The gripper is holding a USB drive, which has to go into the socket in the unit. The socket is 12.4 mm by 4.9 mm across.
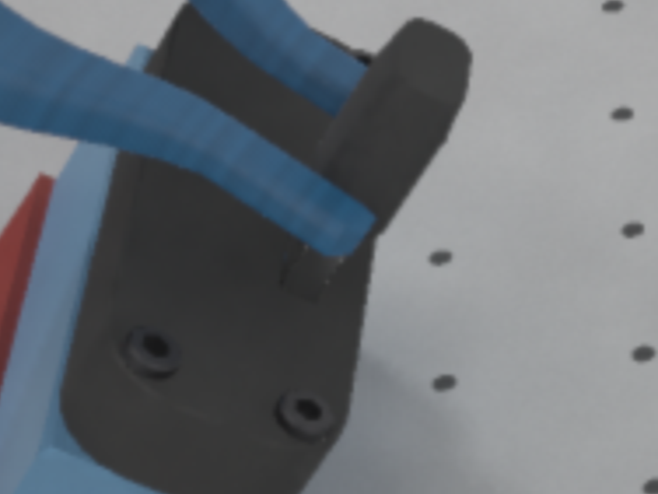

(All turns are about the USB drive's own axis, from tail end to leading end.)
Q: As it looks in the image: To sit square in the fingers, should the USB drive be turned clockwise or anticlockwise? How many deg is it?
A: Clockwise, 17 degrees
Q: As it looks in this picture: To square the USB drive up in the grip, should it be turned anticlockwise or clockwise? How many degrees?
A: Clockwise, 17 degrees
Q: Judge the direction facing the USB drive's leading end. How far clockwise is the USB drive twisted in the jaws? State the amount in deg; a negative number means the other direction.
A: 17
